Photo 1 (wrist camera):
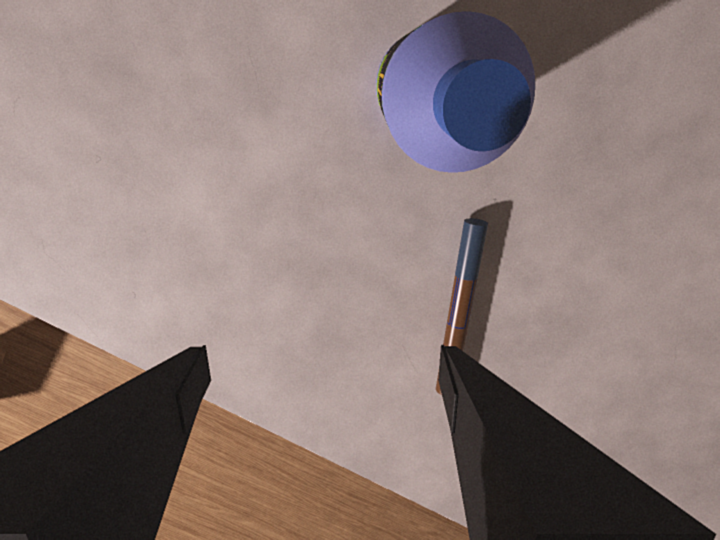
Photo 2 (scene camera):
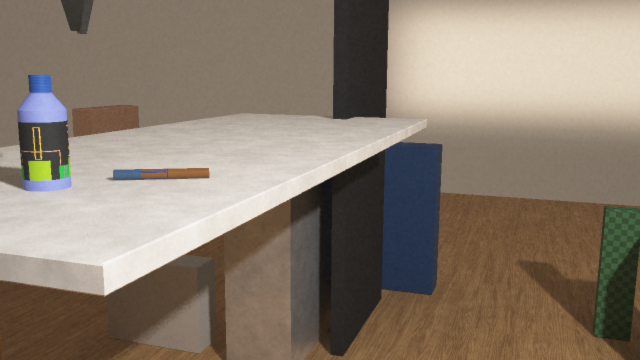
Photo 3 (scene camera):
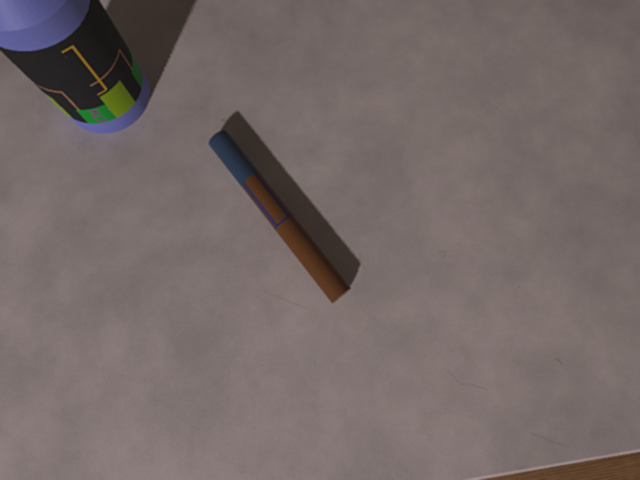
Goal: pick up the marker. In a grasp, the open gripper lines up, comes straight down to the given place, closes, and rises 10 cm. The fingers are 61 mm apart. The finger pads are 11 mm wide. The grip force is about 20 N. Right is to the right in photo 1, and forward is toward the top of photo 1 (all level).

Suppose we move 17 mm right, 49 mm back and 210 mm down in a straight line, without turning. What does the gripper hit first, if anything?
The bottle
